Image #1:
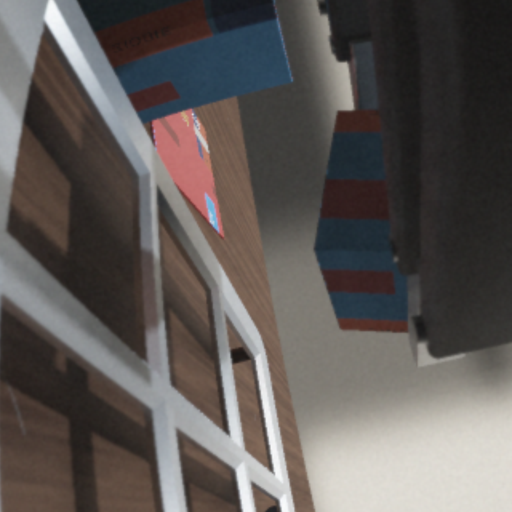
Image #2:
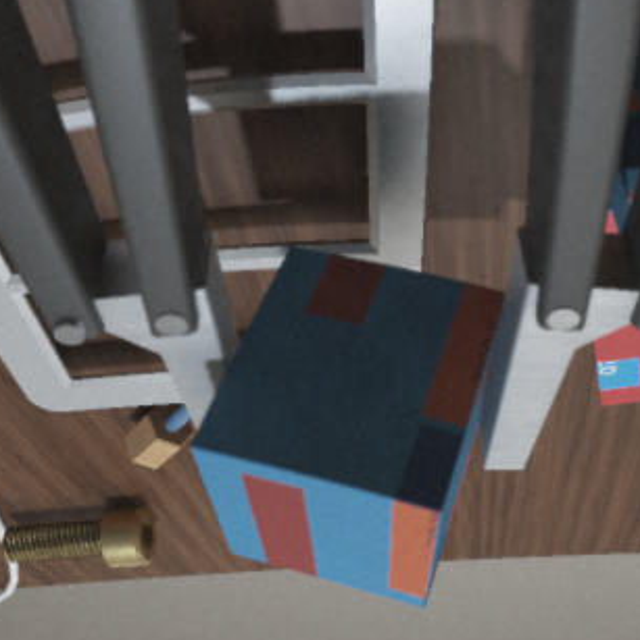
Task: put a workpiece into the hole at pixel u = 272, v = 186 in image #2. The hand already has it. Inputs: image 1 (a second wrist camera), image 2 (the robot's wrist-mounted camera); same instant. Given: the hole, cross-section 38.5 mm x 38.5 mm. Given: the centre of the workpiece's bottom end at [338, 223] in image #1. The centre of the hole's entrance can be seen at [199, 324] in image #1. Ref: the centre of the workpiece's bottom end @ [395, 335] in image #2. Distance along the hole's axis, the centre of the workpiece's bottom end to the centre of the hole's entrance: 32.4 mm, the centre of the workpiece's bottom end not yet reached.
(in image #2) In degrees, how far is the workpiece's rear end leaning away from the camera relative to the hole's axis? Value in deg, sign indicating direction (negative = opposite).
0

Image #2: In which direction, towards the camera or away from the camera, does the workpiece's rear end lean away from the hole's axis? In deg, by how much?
0 degrees

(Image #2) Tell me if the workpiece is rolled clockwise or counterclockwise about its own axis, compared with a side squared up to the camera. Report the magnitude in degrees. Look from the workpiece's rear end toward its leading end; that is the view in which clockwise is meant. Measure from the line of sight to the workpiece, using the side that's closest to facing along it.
12 degrees counterclockwise

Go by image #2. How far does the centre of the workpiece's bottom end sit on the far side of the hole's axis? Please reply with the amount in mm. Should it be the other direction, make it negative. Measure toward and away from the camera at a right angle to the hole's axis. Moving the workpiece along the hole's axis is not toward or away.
10

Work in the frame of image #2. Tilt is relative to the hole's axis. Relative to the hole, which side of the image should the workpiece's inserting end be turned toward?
Left

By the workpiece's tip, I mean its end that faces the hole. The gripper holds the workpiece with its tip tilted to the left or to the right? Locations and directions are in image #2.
The tip is tilted to the right.
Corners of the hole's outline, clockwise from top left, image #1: [160, 196], [216, 288], [237, 437], [173, 378]
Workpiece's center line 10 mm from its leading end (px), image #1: [380, 224]
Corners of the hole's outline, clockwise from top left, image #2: [159, 122], [366, 107], [370, 248], [196, 256]
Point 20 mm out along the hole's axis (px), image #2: [267, 253]
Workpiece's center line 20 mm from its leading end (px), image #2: [363, 418]
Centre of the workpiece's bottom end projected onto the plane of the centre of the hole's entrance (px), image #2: [389, 220]
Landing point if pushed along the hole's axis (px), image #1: [204, 257]

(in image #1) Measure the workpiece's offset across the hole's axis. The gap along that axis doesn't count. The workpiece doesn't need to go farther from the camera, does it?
No, it doesn't.

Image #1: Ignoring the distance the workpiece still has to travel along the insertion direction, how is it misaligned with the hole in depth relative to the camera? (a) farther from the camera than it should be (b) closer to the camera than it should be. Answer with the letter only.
a
